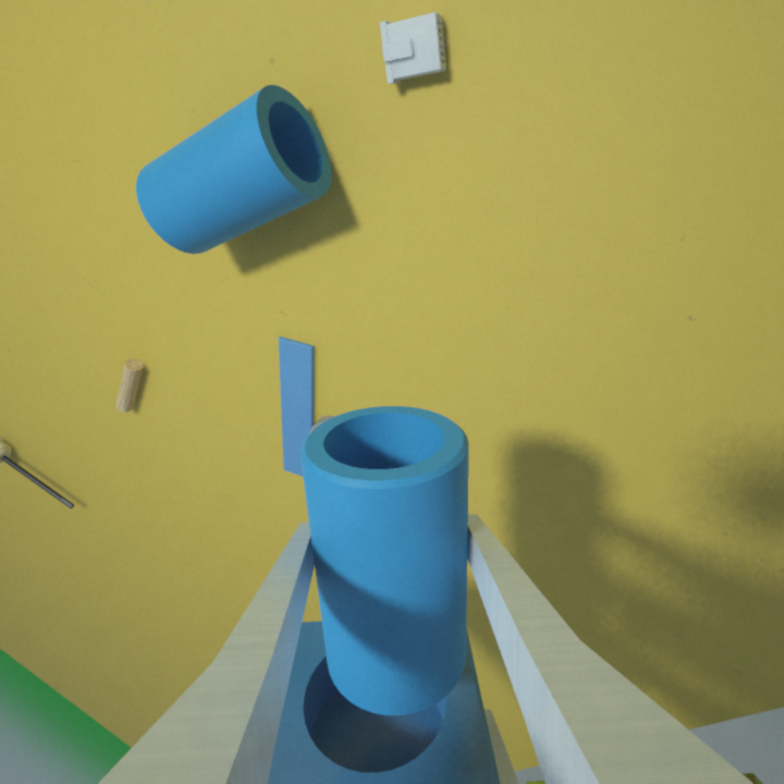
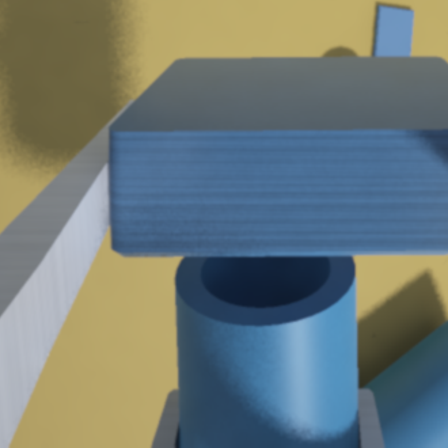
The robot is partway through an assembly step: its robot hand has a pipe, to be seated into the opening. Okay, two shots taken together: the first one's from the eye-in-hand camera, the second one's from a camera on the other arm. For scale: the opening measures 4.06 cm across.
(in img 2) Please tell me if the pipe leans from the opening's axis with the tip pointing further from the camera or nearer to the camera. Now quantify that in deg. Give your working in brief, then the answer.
Tip at [266, 267]
30 mm back along its center line: [269, 403]
If it were straight, that would be at [267, 406]
The difference has a component of 2.7 px further from the camera
At about 3.58 px/mm, that's 2.7 / 3.58 = 0.8 mm
Its back end leans asin(0.8 / 30) = 2° that way, so its tip points nearer to the camera
Answer: nearer, 2°
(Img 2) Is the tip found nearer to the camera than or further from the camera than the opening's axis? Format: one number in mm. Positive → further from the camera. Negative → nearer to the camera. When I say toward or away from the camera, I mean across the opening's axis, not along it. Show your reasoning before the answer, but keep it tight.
Img 2: tip at [266, 267], opening at [297, 184]
Img 1: tip at [396, 647], opening at [375, 694]
Let g be the gap along the axis, d the offset away from img 2's camera, and s the offset to the right in img 2
s ≈ -6.6 mm
In img 2 it looks 16.2 mm out along the axis: 0.93 g - 0.38 d - 0.01 s = 16.2
In img 1 it looks 10.2 mm out along the axis: 0.58 g + 0.81 d + 0.07 s = 10.2
Solving: g = 17.6 mm, d = 0.6 mm
Answer: 0.6
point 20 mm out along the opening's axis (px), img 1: [371, 644]
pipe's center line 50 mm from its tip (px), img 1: [387, 491]
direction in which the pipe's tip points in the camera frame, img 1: [0.04, 0.93, 0.37]
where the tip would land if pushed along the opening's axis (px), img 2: [265, 184]
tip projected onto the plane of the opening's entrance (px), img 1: [398, 691]
